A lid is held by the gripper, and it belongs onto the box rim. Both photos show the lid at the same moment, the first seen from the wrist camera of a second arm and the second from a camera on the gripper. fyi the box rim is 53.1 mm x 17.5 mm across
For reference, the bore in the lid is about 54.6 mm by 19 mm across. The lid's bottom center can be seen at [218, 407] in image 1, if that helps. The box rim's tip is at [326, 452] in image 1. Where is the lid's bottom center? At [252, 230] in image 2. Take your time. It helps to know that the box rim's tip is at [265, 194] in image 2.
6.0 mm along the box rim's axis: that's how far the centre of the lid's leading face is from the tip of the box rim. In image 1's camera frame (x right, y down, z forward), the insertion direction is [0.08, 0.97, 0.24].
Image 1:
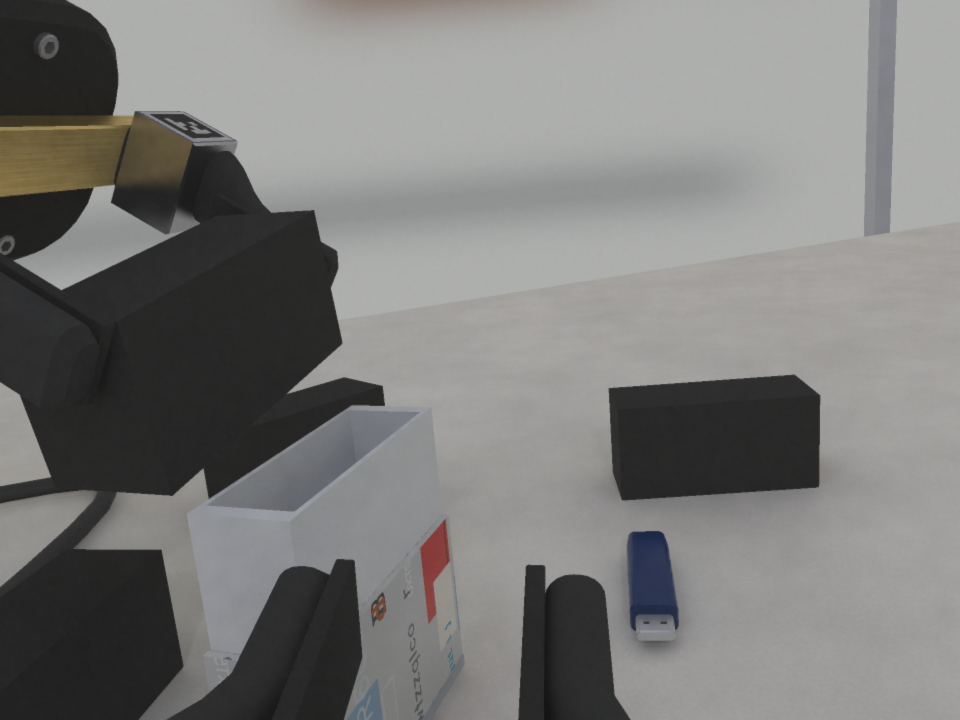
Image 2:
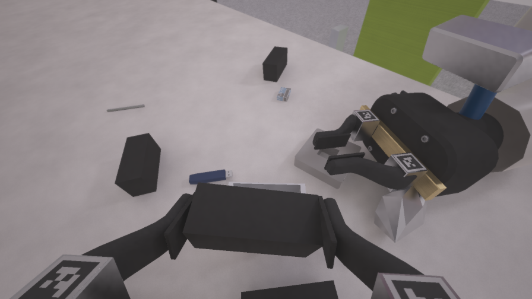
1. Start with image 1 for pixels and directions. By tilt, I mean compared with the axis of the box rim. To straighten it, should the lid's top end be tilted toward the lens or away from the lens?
Away from the lens, 8.0 degrees.
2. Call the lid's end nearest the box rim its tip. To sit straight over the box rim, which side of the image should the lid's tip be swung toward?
Left
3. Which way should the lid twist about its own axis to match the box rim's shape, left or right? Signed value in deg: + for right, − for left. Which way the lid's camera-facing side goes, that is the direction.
0.0
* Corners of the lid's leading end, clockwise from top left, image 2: [205, 205], [302, 215], [305, 257], [194, 248]
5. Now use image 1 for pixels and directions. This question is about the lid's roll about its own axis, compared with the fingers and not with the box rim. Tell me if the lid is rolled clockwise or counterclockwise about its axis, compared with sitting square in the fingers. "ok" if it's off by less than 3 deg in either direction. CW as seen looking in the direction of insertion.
ok
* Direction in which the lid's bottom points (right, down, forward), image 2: [-0.12, 0.61, 0.78]
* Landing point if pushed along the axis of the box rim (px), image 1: [223, 437]
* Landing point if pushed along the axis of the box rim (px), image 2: [254, 233]
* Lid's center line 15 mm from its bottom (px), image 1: [196, 332]
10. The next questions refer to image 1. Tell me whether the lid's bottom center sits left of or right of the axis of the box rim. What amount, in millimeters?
17 mm left
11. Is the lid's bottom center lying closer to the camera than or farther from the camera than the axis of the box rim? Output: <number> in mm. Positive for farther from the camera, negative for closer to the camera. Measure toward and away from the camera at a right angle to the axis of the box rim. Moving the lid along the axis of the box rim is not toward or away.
19
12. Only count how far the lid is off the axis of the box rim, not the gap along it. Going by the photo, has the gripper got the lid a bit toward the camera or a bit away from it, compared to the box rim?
A bit away from the camera, 19 mm.
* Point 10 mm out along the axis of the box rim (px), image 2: [264, 187]
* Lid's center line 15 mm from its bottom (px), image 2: [254, 221]
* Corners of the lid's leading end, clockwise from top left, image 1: [55, 488], [249, 344], [343, 344], [172, 497]
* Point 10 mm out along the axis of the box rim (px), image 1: [318, 397]
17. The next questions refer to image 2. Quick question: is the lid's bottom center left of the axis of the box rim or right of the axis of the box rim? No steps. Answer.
Left
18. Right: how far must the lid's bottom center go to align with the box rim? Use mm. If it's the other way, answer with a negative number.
12
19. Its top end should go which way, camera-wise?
Away from the camera.
